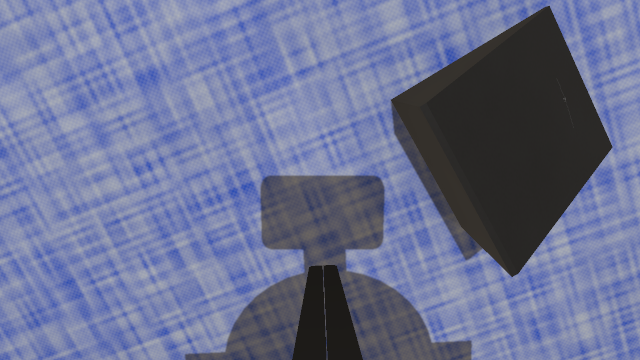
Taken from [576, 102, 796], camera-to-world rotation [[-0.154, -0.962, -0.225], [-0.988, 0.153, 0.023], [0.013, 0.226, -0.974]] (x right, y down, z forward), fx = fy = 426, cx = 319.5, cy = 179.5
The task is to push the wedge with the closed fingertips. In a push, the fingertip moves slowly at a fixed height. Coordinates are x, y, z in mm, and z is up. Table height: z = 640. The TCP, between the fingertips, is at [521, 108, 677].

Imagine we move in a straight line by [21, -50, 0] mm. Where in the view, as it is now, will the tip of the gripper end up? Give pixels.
[482, 177]

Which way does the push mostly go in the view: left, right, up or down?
right

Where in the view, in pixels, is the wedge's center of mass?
[495, 141]

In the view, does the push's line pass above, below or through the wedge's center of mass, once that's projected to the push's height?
Through it

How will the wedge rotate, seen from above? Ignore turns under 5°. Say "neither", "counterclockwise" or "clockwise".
neither

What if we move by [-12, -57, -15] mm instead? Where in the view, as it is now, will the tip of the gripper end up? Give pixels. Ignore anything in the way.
[493, 258]

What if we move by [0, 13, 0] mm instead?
[279, 277]

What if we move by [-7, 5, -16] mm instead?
[311, 271]

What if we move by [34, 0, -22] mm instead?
[306, 150]

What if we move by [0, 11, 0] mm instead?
[287, 276]
